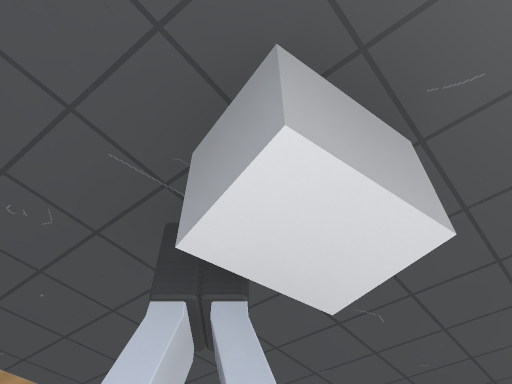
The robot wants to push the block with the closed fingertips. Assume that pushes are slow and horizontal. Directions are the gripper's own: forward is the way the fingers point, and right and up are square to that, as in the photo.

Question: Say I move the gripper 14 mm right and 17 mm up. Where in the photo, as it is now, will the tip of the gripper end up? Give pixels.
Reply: (272, 197)

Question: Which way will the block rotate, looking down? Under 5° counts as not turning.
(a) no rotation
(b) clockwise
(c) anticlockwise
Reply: a

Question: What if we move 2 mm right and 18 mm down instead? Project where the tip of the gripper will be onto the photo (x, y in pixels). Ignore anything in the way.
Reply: (220, 295)
